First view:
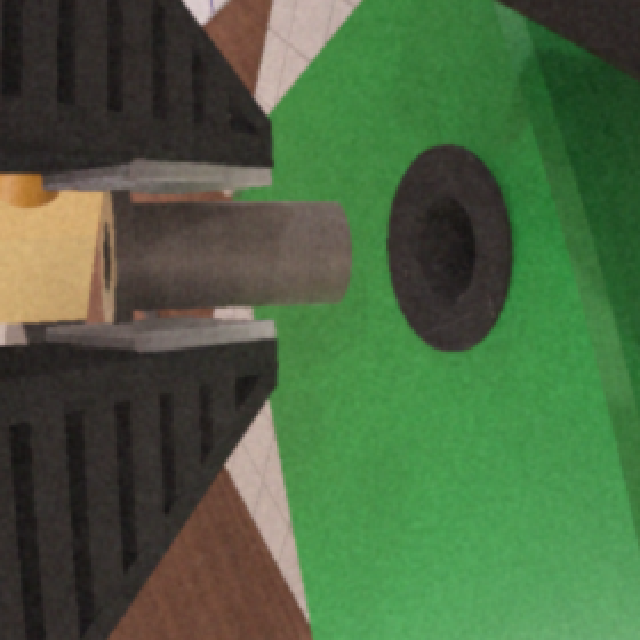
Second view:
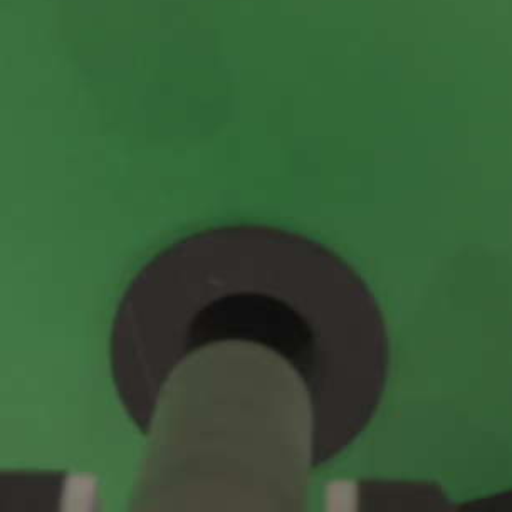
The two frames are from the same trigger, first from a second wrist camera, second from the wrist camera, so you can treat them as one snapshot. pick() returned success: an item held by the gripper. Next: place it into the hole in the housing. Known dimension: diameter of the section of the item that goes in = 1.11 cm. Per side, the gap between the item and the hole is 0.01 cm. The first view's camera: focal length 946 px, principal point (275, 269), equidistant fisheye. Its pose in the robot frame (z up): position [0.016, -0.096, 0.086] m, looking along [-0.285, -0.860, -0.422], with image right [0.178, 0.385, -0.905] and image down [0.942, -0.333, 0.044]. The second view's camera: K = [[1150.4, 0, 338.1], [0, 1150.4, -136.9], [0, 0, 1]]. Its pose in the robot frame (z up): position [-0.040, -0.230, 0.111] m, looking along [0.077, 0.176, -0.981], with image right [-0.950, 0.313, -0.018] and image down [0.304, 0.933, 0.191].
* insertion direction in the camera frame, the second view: [0.02, -0.19, 0.98]
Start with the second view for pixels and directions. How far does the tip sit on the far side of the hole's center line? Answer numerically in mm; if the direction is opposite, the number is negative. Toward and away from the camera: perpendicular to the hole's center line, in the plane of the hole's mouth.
-3.4
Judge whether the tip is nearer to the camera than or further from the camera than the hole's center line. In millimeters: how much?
nearer, 3.4 mm
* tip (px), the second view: (233, 417)
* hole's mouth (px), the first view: (439, 248)
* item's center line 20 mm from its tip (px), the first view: (149, 256)
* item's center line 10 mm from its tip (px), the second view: (220, 498)
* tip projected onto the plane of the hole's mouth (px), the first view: (422, 248)
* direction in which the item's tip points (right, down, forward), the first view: [0.96, -0.02, 0.27]
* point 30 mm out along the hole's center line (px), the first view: (181, 259)
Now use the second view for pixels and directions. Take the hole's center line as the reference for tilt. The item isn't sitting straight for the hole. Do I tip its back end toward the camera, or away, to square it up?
Away
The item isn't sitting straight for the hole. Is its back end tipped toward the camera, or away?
Toward
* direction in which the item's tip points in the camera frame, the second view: [0.00, -0.03, 1.00]
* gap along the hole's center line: 11.5 mm
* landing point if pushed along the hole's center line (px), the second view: (249, 323)
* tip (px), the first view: (333, 252)
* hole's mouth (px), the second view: (248, 361)
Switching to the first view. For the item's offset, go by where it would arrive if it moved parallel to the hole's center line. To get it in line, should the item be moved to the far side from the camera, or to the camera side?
To the camera side, 3.4 mm.
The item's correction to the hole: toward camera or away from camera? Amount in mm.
Toward camera, 3.4 mm.
